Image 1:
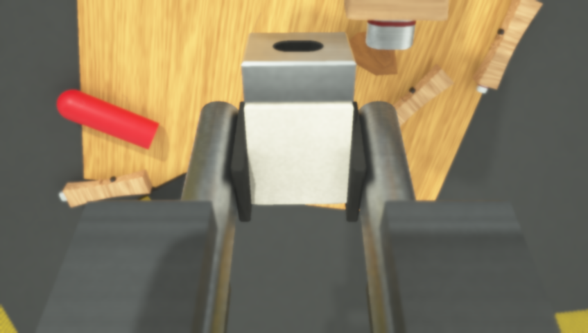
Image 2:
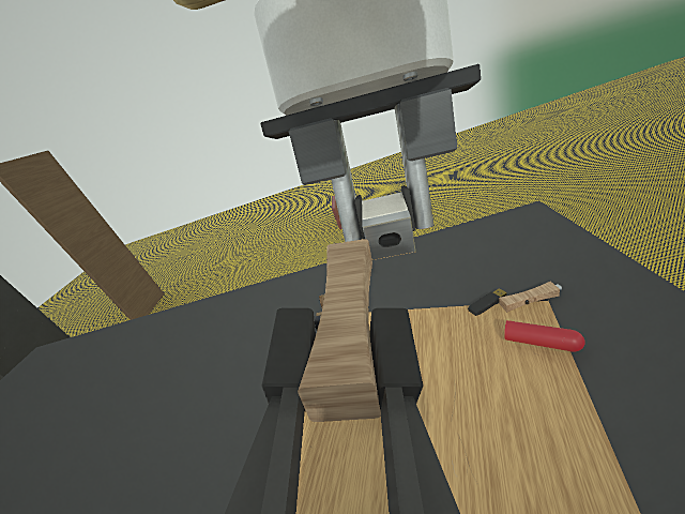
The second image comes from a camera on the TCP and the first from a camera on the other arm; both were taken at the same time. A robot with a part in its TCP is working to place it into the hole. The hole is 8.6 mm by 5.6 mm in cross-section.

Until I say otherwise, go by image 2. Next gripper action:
Turn the part 3 degrees counterclockwise, as seen from its tail end. Move the part 16 mm right and 2 mm toward the camera. Then guide it straight in.
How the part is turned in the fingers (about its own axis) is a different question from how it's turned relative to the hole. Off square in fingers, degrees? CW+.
-11°
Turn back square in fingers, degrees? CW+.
+11°
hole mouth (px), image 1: (298, 45)
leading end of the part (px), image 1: (388, 44)
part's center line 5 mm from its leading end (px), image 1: (392, 16)
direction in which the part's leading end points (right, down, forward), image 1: [0.00, 0.83, 0.55]
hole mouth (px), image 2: (389, 240)
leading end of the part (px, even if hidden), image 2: (350, 247)
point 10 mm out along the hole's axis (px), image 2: (391, 252)
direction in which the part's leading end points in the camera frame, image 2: [0.05, -0.51, 0.86]
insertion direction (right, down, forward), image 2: [0.05, -0.51, 0.86]
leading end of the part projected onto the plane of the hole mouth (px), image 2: (350, 247)
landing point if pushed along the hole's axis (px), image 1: (388, 45)
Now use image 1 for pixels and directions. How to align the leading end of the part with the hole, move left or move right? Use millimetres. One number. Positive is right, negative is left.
-16
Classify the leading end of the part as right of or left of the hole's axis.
right
